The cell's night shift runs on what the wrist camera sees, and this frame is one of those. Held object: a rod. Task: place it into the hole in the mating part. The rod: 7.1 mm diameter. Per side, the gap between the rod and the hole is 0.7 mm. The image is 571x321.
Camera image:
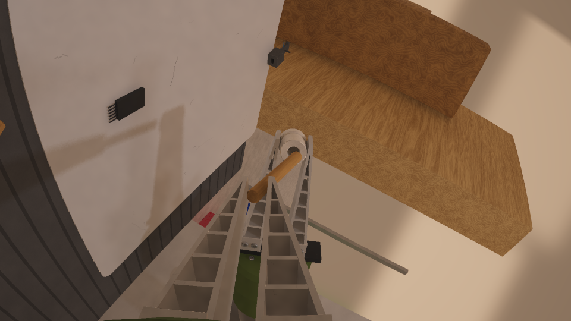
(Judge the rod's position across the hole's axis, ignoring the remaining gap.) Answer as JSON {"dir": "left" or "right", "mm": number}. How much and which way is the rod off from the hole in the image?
{"dir": "right", "mm": 2.1}

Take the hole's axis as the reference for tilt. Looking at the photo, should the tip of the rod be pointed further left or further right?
It should be pointed further left.

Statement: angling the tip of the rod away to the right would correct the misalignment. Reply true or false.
false

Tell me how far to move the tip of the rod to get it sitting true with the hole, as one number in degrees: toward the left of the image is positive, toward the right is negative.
23°
